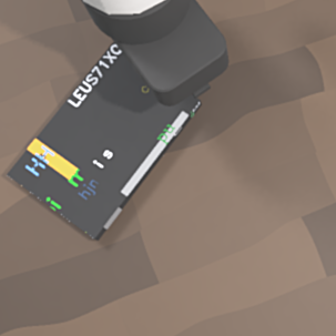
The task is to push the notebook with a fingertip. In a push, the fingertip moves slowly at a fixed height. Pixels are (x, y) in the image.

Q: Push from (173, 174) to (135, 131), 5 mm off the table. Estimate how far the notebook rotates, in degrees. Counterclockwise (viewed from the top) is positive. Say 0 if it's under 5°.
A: 18
